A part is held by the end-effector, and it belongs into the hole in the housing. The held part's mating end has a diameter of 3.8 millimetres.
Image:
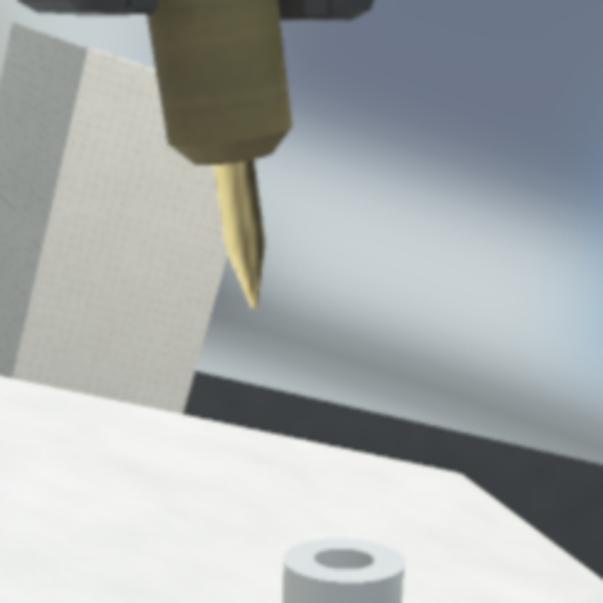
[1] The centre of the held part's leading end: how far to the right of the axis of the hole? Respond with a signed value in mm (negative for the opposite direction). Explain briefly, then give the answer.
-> Leading end at [254, 306], hole at [344, 558]
Gap along the axis ≈ 19.9 mm
Pushed straight in, it lands at [251, 506]
Its miss has a component of 94.0 px left
Scale that way ≈ 10.36 px/mm
Offset = 94.0 / 10.36 = 9.1 mm
Final answer: -9.1
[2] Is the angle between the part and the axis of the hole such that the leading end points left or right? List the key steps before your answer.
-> Leading end at [254, 306]
20 mm back along its center line: [222, 78]
If it were straight, that would be at [257, 76]
The difference has a component of 35.1 px left
At about 11.36 px/mm, that's 35.1 / 11.36 = 3.1 mm
Its back end leans asin(3.1 / 20) = 9° that way, so its leading end points right
Final answer: Right
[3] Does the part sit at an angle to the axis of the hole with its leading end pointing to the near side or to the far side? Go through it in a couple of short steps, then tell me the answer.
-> If it were straight, the part would be seen about 80° from end-on
It's seen about 77° from end-on
Its back end leans 80 - 77 = 3° to the near side, so its leading end points to the far side
Final answer: Far side
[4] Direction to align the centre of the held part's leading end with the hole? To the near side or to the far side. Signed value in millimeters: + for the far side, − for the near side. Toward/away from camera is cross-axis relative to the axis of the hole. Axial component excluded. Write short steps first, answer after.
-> Leading end at [254, 306], hole at [344, 558]
Gap along the axis ≈ 19.9 mm
Pushed straight in, it lands at [251, 506]
Its miss has a component of 49.6 px to the far side
Scale that way ≈ 3.5 px/mm
Offset = 49.6 / 3.5 = 14.2 mm
Final answer: -14.2
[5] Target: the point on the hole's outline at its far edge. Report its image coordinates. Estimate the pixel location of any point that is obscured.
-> [343, 548]
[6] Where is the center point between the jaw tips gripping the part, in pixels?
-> [198, 17]
